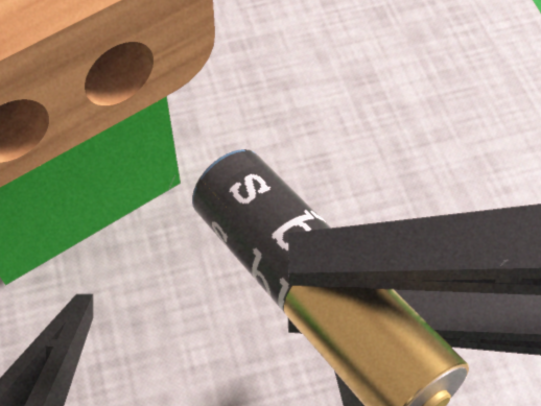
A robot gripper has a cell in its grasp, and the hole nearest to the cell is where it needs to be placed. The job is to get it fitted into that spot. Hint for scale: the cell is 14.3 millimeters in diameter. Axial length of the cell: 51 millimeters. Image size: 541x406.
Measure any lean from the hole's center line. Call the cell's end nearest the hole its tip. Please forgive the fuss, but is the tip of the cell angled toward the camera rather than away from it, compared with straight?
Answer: No

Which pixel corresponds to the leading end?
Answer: [226, 182]

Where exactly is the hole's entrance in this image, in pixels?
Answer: [119, 74]

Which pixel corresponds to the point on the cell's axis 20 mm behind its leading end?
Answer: [297, 258]

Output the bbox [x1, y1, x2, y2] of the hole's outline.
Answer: [84, 41, 153, 105]

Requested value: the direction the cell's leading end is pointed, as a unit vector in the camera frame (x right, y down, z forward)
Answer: [-0.56, -0.64, 0.53]

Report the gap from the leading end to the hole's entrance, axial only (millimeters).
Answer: 31.4

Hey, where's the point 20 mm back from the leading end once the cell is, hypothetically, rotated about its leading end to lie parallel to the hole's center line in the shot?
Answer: [296, 268]

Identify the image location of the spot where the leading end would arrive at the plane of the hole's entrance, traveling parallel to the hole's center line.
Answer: [131, 67]
